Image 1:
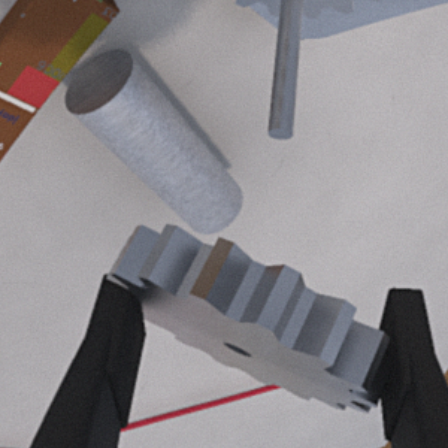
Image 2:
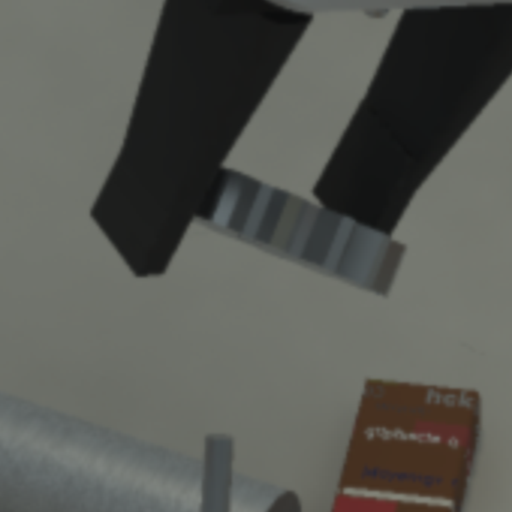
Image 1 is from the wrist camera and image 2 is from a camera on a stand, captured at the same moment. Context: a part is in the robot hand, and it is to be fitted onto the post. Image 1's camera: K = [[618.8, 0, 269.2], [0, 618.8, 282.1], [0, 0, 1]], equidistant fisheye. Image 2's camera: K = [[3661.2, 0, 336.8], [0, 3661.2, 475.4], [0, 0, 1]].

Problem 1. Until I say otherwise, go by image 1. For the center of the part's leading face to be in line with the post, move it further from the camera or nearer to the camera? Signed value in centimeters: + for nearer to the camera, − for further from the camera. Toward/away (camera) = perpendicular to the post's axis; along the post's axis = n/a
-0.32
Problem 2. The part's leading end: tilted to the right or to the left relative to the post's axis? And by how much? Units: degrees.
right, 20°
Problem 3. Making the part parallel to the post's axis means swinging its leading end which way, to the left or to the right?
left
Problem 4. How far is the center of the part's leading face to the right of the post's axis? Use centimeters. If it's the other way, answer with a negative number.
-0.11
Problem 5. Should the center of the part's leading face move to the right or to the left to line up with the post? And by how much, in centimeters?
right, 0.11 cm
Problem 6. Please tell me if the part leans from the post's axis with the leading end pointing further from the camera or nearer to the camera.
further
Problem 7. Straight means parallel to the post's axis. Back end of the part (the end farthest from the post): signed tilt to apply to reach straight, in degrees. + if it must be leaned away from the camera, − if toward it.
6°
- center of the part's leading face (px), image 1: (259, 303)
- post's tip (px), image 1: (280, 134)
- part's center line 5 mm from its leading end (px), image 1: (247, 328)
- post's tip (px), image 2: (219, 436)
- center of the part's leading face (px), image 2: (247, 240)
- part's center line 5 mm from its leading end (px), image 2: (258, 213)
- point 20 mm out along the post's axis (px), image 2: (226, 324)
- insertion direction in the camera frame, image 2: [-0.06, 0.98, 0.20]
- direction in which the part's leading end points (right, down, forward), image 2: [-0.38, 0.93, 0.02]
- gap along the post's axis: 3.53 cm
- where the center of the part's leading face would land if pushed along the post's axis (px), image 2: (235, 439)
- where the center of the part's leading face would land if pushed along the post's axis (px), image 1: (275, 126)
